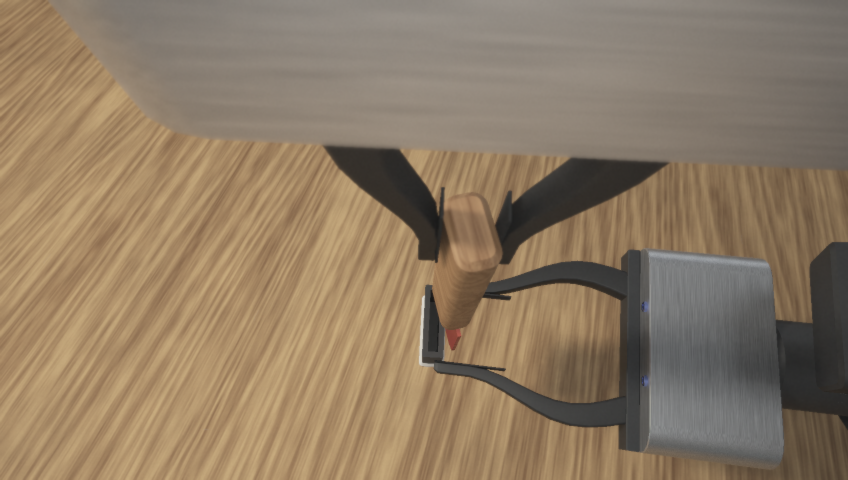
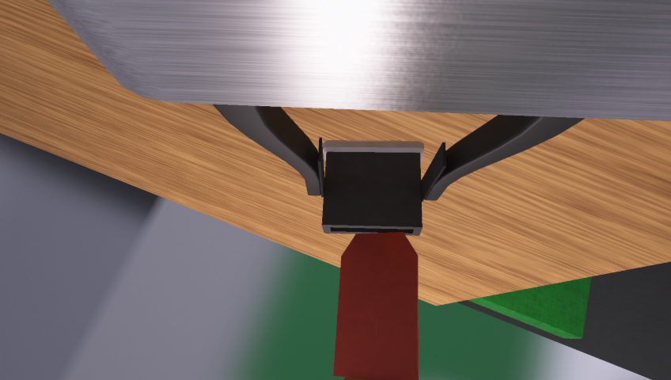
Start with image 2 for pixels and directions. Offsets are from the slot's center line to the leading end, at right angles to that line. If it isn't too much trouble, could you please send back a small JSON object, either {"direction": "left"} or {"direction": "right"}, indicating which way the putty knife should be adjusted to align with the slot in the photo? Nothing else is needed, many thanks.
{"direction": "left"}

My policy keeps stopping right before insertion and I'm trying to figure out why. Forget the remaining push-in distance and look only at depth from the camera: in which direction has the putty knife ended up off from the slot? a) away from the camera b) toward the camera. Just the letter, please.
b
